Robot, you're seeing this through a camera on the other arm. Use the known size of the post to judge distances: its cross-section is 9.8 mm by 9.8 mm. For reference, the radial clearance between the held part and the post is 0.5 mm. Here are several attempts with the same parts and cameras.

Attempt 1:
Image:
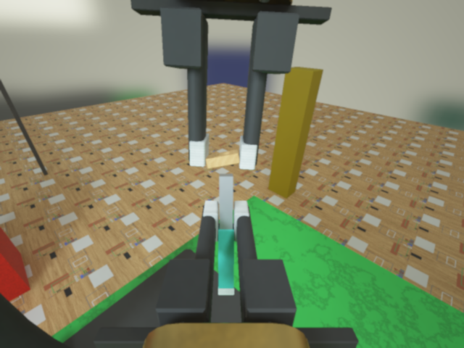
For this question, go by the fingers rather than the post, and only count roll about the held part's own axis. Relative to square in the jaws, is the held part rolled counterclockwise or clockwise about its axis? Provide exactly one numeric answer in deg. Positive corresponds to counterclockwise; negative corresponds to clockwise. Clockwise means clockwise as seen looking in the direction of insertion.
1

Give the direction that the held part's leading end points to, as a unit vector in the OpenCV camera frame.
[0.18, 0.96, 0.22]

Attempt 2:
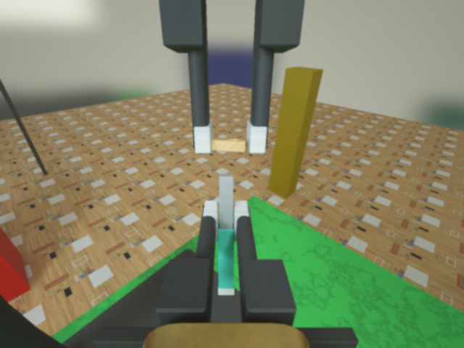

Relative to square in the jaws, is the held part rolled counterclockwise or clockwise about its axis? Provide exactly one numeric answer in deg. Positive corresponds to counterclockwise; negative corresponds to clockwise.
-8

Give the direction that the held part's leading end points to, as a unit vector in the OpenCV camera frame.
[-0.04, 0.97, 0.24]

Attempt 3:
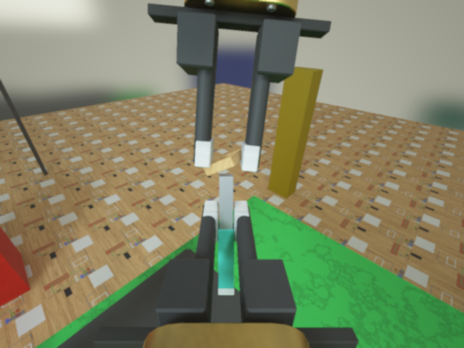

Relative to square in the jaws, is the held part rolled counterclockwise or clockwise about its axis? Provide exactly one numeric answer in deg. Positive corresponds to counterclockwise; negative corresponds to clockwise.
-23

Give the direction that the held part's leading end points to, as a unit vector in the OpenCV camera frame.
[0.41, 0.89, 0.18]

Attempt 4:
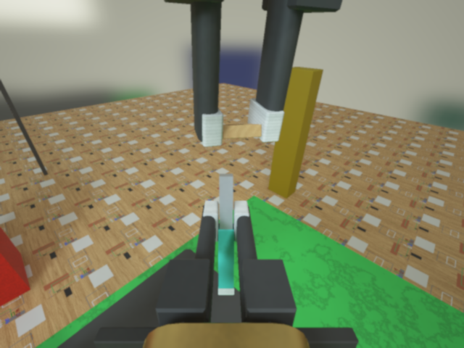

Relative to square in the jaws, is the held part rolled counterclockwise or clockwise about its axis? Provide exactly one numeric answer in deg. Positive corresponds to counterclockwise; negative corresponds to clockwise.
0

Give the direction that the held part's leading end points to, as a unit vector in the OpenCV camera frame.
[0.03, 0.97, 0.26]

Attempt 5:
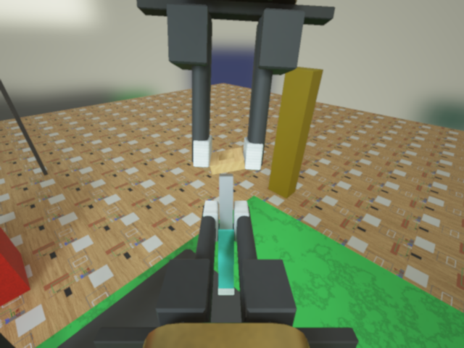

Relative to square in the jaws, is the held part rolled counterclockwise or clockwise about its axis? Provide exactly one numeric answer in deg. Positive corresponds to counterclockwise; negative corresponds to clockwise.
2

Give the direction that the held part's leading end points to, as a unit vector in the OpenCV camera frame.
[0.18, 0.86, 0.47]

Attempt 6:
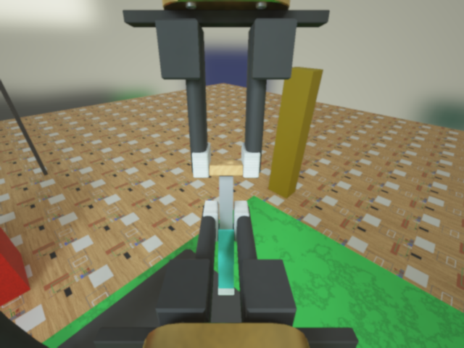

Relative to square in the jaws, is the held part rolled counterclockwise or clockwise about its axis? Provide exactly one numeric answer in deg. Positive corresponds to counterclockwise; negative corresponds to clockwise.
0

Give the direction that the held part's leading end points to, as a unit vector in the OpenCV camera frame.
[0.00, 0.98, 0.22]

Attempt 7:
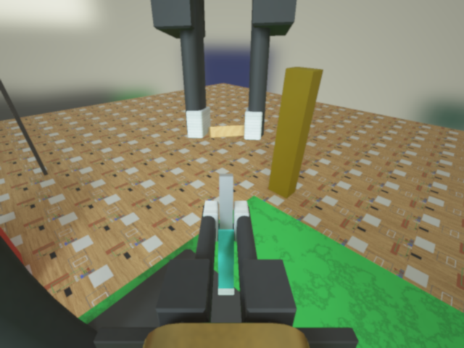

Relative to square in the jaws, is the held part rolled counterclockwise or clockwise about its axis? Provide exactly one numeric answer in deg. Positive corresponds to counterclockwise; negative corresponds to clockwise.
16

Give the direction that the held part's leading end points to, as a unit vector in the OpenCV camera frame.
[0.05, 0.97, 0.22]

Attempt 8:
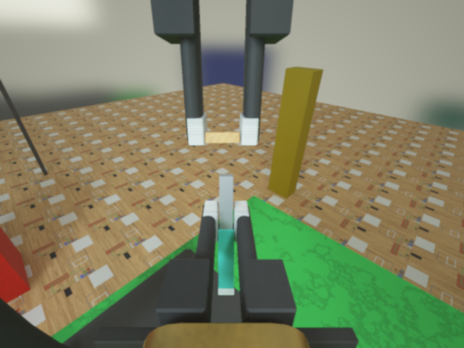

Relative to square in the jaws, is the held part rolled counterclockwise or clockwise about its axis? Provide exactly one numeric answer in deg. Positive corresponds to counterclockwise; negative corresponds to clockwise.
-3

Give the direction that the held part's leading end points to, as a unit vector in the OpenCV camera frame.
[0.00, 0.98, 0.22]
